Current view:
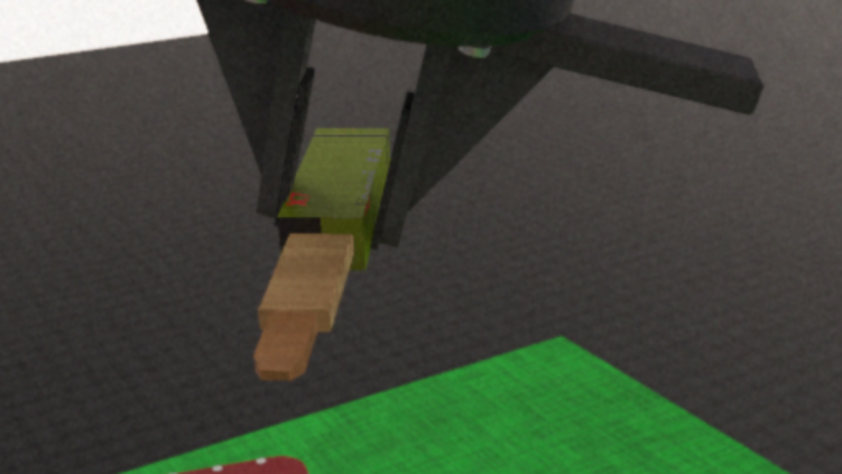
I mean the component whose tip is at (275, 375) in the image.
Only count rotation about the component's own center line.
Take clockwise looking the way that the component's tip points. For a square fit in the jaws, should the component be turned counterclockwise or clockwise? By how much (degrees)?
15° counterclockwise
